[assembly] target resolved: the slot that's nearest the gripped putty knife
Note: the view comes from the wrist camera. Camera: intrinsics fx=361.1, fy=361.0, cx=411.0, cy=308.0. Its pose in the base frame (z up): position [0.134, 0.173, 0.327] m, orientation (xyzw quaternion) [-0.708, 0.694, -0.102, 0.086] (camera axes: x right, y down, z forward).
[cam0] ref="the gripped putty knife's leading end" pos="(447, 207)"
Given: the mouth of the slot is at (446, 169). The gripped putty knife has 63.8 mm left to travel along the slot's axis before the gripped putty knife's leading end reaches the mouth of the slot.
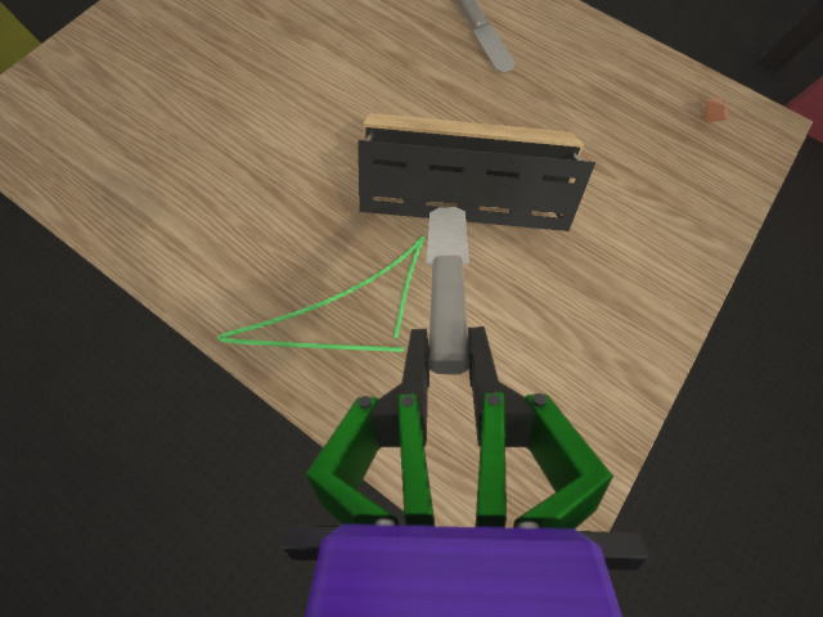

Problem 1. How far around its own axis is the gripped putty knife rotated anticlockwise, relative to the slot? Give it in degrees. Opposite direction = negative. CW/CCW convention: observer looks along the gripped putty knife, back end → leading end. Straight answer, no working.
8
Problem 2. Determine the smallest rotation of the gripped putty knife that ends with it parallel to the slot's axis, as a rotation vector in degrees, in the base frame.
[0, 3, 0]
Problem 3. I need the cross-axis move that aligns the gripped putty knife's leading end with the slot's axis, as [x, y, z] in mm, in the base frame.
[3.3, 0.4, 4.7]
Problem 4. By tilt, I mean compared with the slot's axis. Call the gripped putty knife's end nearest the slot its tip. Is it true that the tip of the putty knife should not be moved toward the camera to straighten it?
Yes
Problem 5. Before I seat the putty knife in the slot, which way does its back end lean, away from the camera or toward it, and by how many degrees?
Away from the camera, by 3 degrees.
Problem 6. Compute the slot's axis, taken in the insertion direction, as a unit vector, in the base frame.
[0.82, -0.06, -0.57]
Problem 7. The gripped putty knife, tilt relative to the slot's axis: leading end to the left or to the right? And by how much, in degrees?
1 degree right
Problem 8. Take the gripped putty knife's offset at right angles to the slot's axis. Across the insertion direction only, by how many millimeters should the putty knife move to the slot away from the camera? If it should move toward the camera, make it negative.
-5.7 mm
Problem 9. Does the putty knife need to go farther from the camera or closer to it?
Closer to the camera, by 5.7 mm.
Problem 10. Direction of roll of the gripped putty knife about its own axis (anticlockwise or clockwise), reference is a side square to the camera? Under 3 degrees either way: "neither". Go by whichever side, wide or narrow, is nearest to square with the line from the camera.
neither
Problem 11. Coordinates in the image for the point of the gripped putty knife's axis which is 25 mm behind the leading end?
(447, 225)
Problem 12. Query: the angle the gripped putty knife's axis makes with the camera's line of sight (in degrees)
27
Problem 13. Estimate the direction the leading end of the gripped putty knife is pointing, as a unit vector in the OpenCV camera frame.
[0.07, -0.67, 0.74]
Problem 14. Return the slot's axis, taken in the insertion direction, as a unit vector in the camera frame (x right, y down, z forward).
[0.06, -0.64, 0.77]
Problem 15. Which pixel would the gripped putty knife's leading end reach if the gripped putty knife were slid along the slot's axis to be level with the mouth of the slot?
(446, 176)
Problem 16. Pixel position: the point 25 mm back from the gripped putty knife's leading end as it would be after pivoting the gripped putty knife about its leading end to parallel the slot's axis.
(448, 223)
